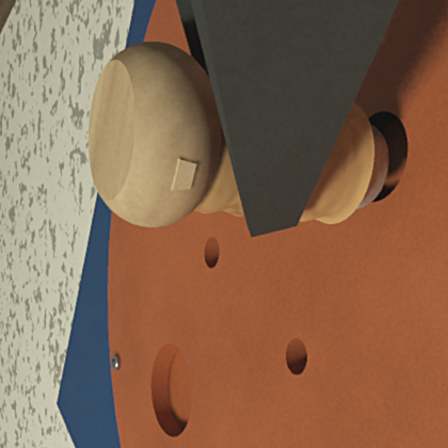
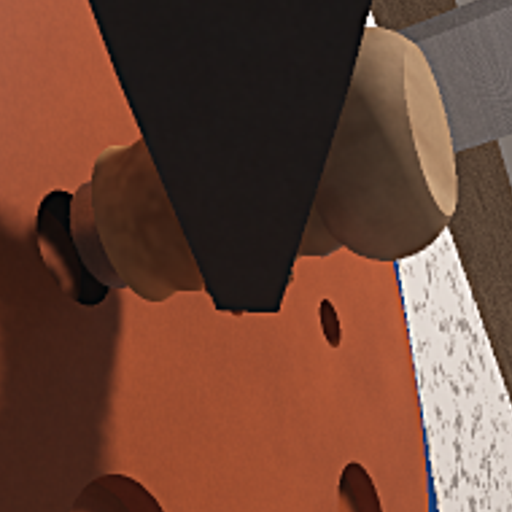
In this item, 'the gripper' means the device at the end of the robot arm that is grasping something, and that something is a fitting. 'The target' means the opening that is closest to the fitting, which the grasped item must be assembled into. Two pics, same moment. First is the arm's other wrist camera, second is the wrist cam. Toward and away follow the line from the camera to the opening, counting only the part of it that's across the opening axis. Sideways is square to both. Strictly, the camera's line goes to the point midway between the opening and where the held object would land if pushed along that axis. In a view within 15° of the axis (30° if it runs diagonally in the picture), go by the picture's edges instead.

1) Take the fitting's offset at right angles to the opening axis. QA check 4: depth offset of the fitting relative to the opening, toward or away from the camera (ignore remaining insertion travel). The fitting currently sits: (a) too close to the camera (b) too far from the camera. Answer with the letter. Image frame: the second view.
b
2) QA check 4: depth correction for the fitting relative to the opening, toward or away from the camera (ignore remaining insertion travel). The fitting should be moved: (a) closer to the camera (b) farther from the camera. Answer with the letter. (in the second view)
a
